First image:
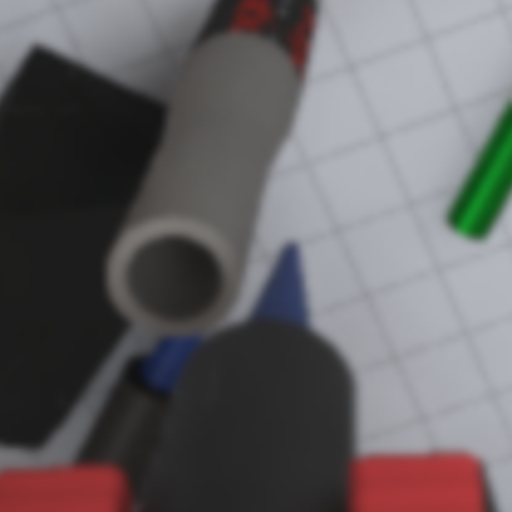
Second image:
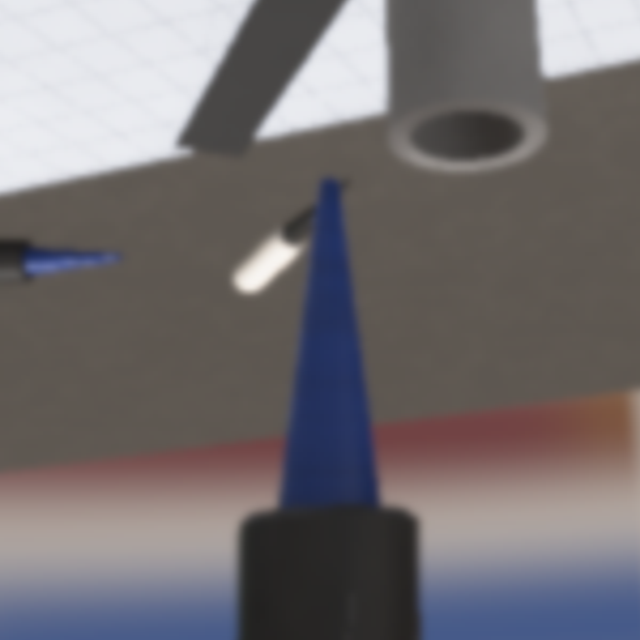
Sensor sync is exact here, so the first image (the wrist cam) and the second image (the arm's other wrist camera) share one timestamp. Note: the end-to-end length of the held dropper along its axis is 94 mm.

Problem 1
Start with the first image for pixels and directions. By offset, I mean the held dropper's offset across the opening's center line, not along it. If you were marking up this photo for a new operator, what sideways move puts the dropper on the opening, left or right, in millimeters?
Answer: Left, 13 mm

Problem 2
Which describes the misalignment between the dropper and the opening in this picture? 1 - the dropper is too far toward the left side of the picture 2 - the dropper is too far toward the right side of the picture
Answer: 2

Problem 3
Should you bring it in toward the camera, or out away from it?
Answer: Out away from it

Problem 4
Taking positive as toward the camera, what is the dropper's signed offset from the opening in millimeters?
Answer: +9 mm

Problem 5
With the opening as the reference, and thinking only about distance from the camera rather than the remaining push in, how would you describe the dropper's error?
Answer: Closer to the camera than the target

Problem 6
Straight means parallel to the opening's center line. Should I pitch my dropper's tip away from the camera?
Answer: No.

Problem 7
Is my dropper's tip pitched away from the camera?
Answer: Yes.

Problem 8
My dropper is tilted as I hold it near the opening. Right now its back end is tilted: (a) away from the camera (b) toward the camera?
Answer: b
